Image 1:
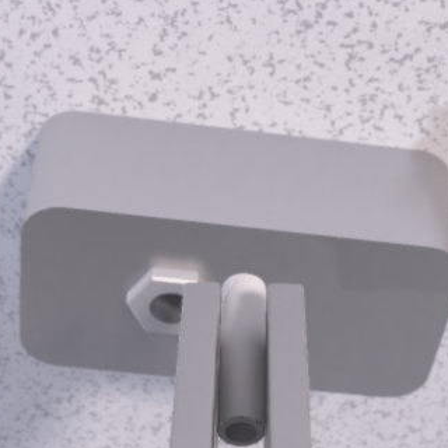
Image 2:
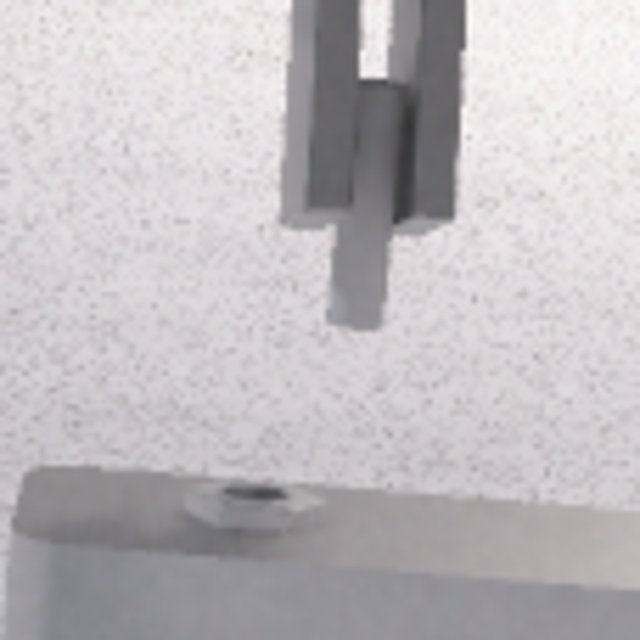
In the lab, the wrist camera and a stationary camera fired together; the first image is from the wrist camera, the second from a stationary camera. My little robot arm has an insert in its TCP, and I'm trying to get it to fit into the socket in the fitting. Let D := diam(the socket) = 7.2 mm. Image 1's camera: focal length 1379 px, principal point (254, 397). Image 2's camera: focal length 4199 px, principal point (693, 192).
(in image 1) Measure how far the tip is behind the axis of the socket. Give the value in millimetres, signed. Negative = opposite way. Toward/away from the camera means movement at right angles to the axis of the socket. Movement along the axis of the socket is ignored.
-19.8
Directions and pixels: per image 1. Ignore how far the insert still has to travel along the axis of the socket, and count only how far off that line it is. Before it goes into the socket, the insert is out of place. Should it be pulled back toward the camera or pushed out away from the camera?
Pushed out
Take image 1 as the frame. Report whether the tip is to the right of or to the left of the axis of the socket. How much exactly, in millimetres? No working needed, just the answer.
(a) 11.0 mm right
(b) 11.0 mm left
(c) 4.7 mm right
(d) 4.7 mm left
a
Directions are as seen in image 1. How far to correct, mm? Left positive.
11.0 mm
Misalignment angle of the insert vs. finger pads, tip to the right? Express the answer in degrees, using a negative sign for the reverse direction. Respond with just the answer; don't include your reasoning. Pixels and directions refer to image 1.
0
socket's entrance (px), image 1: (171, 308)
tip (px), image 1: (243, 289)
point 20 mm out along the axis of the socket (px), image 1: (164, 401)
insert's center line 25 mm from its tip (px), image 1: (241, 420)
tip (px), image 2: (354, 324)
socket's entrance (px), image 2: (256, 493)
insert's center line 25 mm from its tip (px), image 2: (375, 100)
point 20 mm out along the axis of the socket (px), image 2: (273, 307)
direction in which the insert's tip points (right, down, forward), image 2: [-0.11, 0.98, 0.14]
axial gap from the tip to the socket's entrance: 15.0 mm
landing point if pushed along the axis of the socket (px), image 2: (341, 457)
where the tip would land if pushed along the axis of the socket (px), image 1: (245, 220)
